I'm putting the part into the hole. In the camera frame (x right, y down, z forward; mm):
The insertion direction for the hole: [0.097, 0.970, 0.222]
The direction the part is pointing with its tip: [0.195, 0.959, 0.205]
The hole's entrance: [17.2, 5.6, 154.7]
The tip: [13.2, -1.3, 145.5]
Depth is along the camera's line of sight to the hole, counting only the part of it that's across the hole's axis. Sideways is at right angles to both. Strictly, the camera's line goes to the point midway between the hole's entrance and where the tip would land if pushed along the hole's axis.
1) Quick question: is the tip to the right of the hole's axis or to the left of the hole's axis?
Left
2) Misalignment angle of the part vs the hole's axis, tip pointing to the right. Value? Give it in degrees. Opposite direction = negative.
6
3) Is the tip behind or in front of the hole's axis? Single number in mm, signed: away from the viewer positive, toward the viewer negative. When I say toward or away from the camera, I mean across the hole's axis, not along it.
-7.7
